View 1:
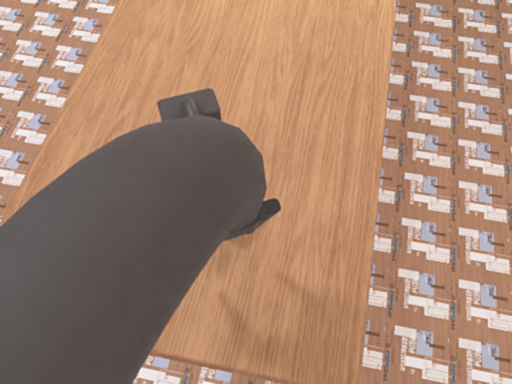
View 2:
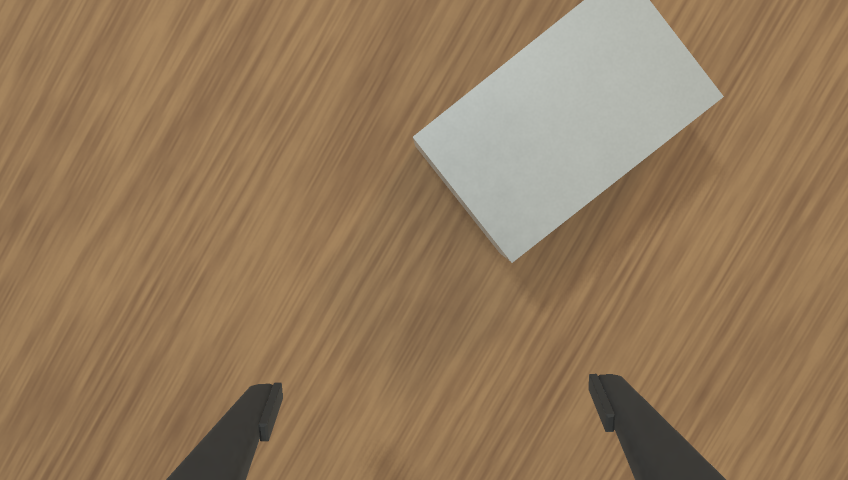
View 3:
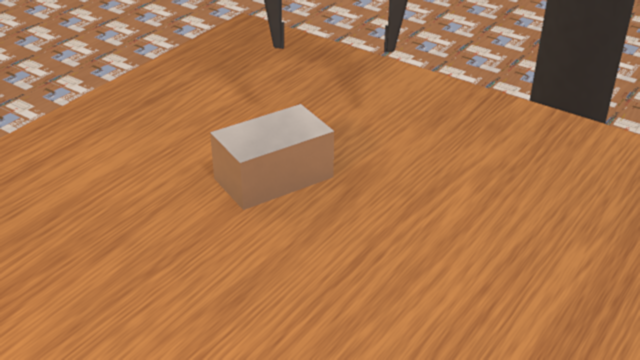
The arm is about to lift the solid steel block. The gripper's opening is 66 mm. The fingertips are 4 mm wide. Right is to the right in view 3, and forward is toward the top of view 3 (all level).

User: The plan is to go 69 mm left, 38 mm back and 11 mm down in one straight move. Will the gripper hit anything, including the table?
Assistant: No
